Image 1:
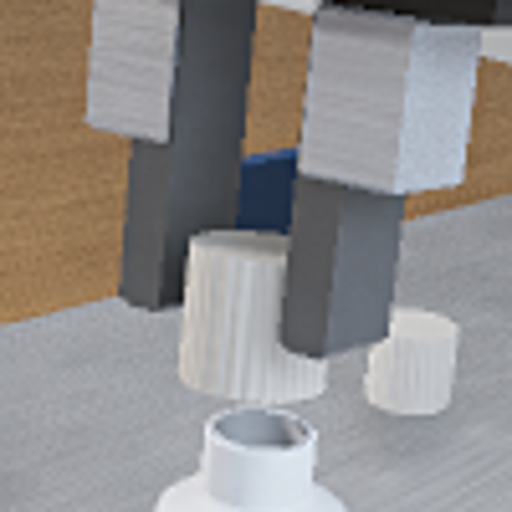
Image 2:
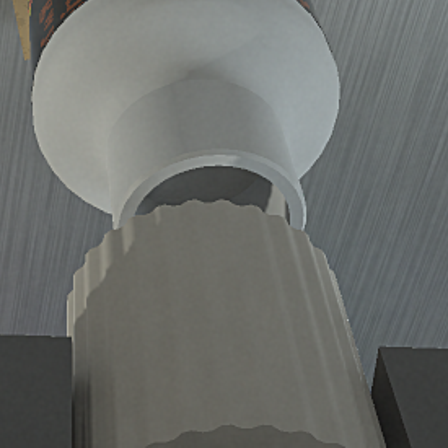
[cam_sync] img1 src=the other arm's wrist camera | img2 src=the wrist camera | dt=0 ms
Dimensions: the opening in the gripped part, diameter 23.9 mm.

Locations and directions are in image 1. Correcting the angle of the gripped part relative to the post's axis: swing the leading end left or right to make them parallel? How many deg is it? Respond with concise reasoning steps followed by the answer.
Leading end at (251, 380)
20 mm back along its center line: (261, 283)
If it were straight, that would be at (259, 285)
The difference has a component of 1.5 px right
At about 5.15 px/mm, that's 1.5 / 5.15 = 0.3 mm
Its tail end leans asin(0.3 / 20) = 1° that way, so its leading end points left
So: 1 degree right
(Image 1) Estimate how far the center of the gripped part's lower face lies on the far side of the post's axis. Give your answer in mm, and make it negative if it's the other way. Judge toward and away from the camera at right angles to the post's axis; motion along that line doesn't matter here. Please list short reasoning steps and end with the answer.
Image 1: leading end at (251, 380), post at (261, 429)
Image 2: leading end at (202, 309), post at (210, 225)
Let g be the gap along the axis, d the offset away from image 1's camera, and s the offset to the right in image 1
s ≈ -2.8 mm
In image 1 it looks 9.5 mm out along the axis: 0.91 g + 0.42 d = 9.5
In image 2 it looks 8.2 mm out along the axis: 0.73 g - 0.63 d - 0.25 s = 8.2
Solving: g = 10.4 mm, d = 0.1 mm
So: 0.1
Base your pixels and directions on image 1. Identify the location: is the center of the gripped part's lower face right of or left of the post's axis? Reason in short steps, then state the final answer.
Leading end at (251, 380), post at (261, 429)
Gap along the axis ≈ 10.4 mm
Pushed straight on, it lands at (247, 427)
Its miss has a component of 14.2 px left
Scale that way ≈ 4.99 px/mm
Offset = 14.2 / 4.99 = 2.8 mm
So: Left
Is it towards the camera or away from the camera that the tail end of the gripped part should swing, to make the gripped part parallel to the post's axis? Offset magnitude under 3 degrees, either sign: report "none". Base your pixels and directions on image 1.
Towards
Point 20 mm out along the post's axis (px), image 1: (269, 336)
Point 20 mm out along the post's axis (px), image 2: (242, 379)
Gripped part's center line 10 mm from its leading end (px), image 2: (213, 385)
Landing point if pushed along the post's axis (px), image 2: (188, 235)
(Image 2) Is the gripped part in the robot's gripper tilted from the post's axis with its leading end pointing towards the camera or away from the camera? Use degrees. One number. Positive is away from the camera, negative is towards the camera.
6
